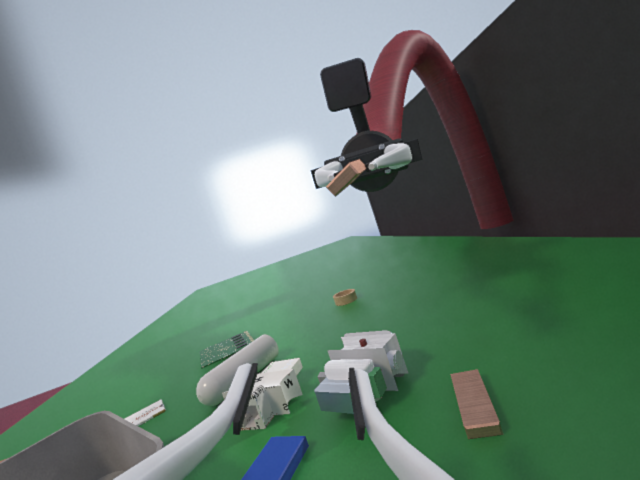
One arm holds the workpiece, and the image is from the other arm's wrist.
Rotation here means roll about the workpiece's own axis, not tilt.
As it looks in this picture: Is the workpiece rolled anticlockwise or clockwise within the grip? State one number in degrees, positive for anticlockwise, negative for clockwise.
29
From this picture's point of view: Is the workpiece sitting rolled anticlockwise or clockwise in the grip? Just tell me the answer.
Anticlockwise
